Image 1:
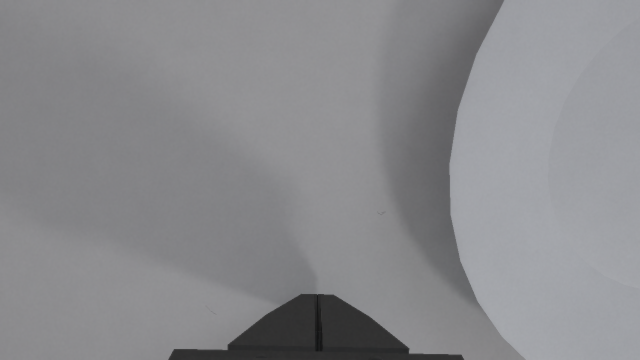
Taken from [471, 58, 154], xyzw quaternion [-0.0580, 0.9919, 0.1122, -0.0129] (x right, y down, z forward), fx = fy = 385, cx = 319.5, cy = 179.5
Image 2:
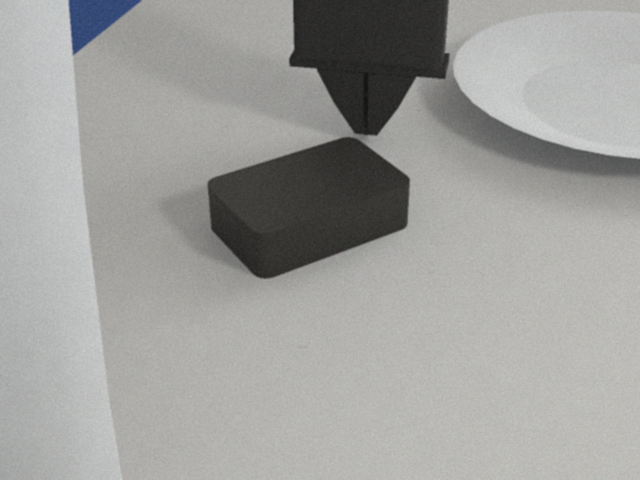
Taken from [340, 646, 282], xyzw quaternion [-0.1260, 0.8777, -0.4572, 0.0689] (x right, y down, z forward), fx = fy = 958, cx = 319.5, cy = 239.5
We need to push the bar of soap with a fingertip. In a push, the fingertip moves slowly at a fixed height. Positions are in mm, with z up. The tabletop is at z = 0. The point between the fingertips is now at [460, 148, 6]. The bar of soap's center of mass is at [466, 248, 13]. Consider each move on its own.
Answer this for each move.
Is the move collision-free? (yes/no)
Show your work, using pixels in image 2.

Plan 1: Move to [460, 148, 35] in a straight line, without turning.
Path of the gripper's tip: [367, 129] to [368, 85]
Height above the table: 6 mm to 35 mm
Nothing is in the way.
Answer: yes

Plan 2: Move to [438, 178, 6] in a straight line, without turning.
Path of the gripper's tip: [367, 129] to [392, 158]
Height above the table: 6 mm to 6 mm
Nothing is in the way.
Answer: yes

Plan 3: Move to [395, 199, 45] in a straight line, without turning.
Path of the gripper's tip: [367, 129] to [465, 123]
Height above the table: 6 mm to 45 mm
Nothing is in the way.
Answer: yes
